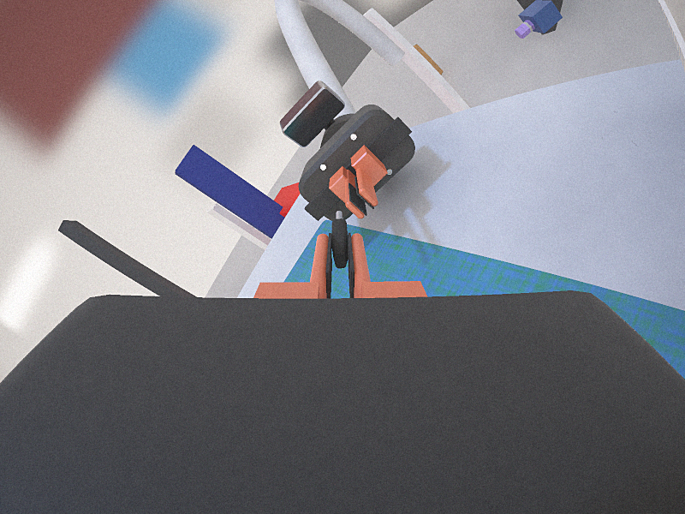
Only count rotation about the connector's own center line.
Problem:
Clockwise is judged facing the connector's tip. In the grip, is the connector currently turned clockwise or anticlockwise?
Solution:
Clockwise
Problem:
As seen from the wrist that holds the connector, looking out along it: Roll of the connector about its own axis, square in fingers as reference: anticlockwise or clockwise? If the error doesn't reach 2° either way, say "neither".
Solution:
Anticlockwise
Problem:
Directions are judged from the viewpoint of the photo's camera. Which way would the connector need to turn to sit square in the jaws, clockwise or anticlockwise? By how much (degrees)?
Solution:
Clockwise, 5°
